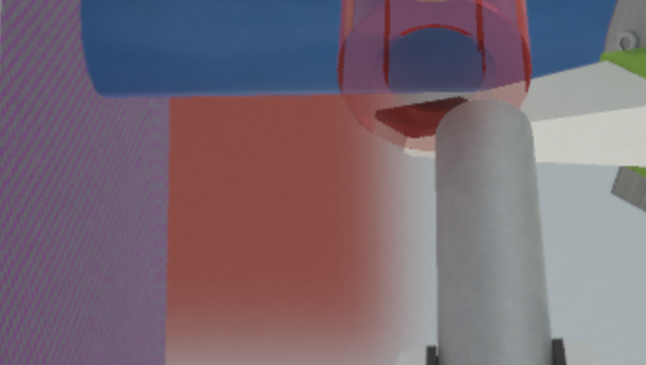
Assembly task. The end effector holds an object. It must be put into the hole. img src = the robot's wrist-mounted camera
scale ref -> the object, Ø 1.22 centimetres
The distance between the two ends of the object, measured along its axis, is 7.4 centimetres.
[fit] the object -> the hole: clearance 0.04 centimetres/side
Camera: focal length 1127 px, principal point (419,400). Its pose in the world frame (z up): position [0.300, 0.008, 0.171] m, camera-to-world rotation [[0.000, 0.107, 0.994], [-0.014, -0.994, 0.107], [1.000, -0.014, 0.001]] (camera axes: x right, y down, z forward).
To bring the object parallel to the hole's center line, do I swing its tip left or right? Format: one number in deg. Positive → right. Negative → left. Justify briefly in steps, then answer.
Tip at (483,130)
30 mm back along its center line: (492,311)
If it were straight, that would be at (493,312)
The difference has a component of 0.1 px left
At about 9.17 px/mm, that's 0.1 / 9.17 = 0.0 mm
Its tail end leans asin(0.0 / 30) = 0° that way
=> 0
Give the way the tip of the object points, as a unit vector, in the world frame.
[0.51, 0.86, 0.01]
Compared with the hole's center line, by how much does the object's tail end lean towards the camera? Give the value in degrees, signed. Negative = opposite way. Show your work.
If it were straight, the object would be seen about 40° from end-on
It's seen about 40° from end-on
Its tail end leans 40 - 40 = 0°
=> 0
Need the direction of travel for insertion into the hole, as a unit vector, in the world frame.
[0.51, 0.86, 0.01]
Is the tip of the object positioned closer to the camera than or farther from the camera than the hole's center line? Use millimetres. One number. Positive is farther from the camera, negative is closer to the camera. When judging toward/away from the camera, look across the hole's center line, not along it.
3.8
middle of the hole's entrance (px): (434,78)
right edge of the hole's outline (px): (485,75)
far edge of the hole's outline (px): (436,119)
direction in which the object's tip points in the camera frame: [0.00, -0.80, 0.60]
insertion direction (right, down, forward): [0.00, -0.80, 0.60]
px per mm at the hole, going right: 7.9
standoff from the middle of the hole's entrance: 5.9 mm
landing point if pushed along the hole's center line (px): (482,100)
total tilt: 0°
